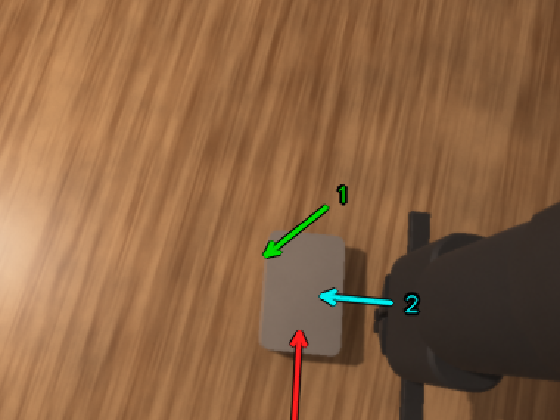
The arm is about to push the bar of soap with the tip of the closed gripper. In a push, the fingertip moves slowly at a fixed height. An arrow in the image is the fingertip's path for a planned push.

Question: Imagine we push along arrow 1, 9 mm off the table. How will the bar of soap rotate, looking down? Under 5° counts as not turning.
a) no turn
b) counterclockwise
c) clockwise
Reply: b
